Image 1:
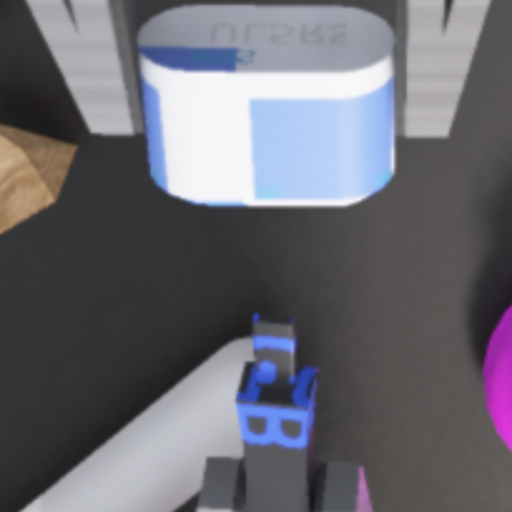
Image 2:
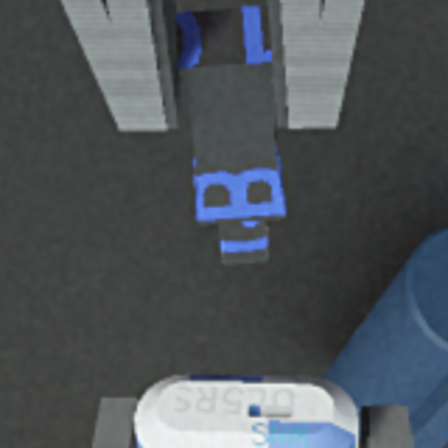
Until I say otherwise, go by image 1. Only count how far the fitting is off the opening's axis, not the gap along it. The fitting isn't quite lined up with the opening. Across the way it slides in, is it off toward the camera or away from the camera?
away
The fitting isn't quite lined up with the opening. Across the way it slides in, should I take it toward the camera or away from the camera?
toward
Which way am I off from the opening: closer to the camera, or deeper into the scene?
Deeper into the scene.
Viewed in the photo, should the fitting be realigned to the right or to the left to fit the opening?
Left
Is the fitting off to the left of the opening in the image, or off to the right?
It's off to the right.
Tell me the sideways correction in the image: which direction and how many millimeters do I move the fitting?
Left, 1.9 mm
